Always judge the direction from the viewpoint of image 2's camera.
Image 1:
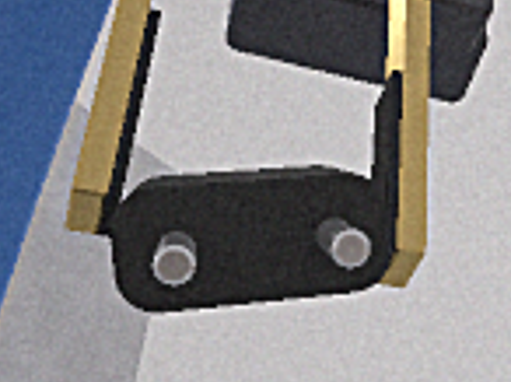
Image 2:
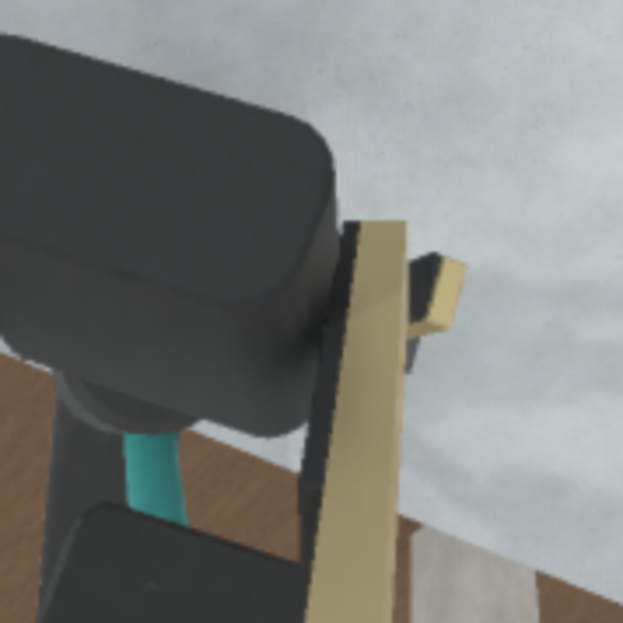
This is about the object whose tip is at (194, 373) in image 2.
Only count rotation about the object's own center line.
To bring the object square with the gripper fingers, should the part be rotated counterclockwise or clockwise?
counterclockwise
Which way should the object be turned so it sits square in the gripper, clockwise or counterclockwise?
counterclockwise
